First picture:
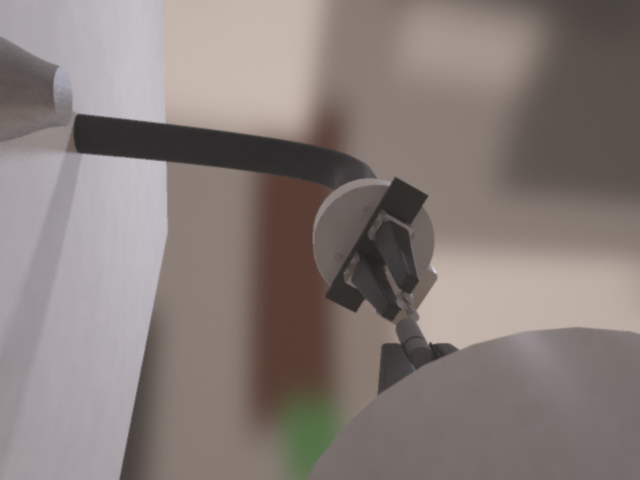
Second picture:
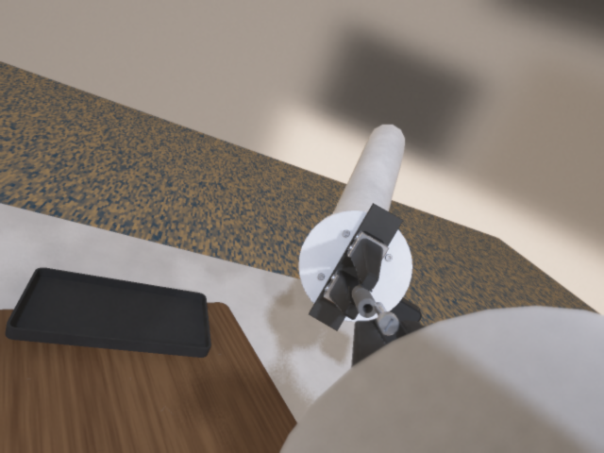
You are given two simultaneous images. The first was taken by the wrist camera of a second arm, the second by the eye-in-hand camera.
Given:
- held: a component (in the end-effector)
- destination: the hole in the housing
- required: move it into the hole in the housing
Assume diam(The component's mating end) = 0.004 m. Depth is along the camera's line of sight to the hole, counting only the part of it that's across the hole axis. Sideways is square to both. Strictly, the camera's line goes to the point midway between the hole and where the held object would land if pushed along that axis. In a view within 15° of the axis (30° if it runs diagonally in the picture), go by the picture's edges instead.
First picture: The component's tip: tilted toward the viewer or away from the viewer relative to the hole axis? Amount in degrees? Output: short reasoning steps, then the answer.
Tip at (414, 317)
20 mm back along its center line: (405, 300)
If it were straight, that would be at (404, 298)
The difference has a component of 2.1 px away from the viewer
At about 2.14 px/mm, that's 2.1 / 2.14 = 1.0 mm
Its rear end leans asin(1.0 / 20) = 3° that way, so its tip points toward the viewer
Final answer: Toward, 3°
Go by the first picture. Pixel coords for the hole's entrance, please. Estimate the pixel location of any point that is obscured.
(406, 328)
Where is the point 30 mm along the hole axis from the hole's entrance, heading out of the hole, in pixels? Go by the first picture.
(393, 299)
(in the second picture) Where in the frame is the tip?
(378, 306)
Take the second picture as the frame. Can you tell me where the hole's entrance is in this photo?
(367, 308)
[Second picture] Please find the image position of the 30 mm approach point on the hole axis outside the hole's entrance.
(380, 335)
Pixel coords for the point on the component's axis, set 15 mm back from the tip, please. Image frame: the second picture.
(384, 317)
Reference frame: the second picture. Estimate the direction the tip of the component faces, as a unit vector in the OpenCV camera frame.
[0.04, -0.09, 0.99]
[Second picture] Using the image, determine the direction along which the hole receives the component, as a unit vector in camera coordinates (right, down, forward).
[0.01, -0.13, 0.99]
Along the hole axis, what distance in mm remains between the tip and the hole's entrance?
7.3 mm
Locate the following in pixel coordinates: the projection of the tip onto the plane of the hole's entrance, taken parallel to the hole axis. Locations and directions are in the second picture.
(375, 301)
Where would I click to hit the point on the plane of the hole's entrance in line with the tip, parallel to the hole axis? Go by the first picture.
(418, 325)
